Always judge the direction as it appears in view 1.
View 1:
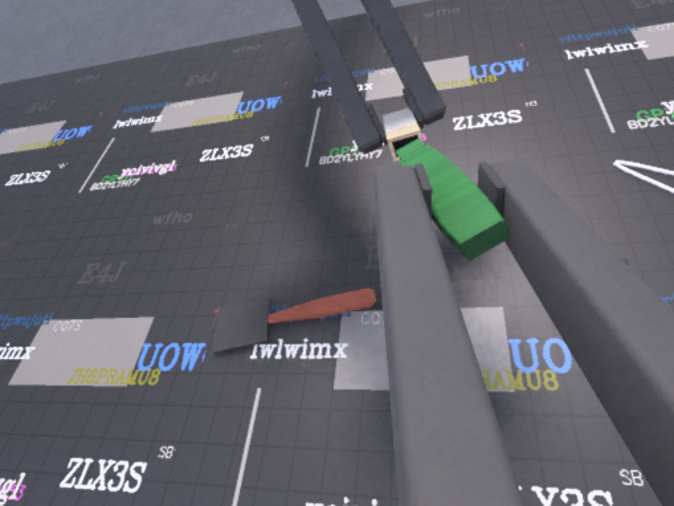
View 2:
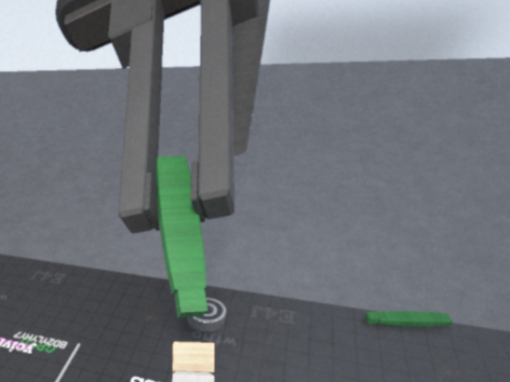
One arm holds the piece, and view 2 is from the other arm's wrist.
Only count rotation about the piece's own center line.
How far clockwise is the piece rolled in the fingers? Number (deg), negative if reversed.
-27
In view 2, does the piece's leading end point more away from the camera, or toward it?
toward
